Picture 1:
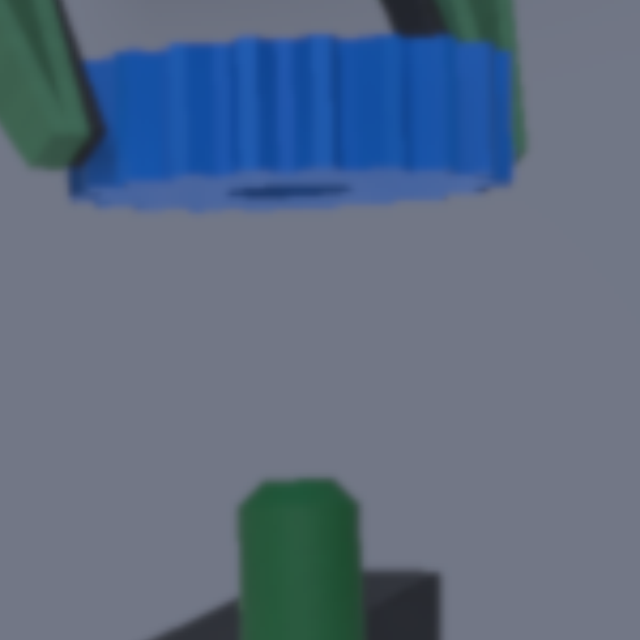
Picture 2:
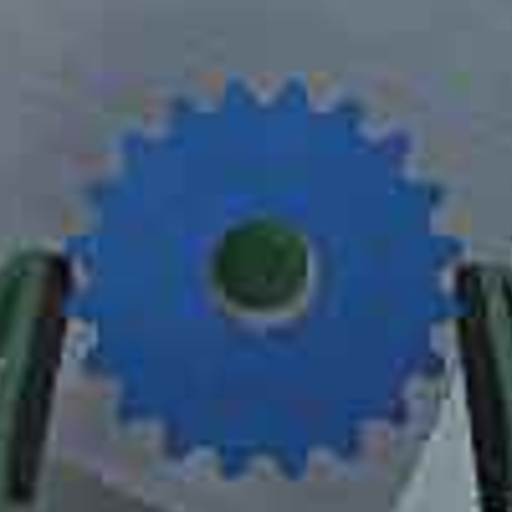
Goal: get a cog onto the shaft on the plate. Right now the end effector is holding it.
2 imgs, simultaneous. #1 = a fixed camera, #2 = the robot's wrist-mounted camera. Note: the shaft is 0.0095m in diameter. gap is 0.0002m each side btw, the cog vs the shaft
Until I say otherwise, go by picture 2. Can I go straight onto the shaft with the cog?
Yes. It's lined up and straight, so guide it straight on.
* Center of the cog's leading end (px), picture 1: x=289, y=191
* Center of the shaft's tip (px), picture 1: x=297, y=479
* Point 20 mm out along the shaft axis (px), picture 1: x=289, y=216
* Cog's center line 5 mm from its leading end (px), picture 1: x=288, y=125
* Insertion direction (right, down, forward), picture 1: [0.04, 1.00, 0.06]
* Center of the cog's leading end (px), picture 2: x=263, y=273
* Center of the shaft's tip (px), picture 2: x=262, y=264
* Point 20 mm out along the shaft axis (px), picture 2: x=263, y=273
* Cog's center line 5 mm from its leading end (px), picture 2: x=263, y=276
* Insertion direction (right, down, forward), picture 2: [-0.03, 0.06, 1.00]
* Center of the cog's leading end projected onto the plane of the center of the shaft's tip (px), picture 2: x=262, y=264
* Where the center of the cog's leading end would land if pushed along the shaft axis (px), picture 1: x=298, y=479
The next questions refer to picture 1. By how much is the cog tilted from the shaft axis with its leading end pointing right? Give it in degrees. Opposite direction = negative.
0
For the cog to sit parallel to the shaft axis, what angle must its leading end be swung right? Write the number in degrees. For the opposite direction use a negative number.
0
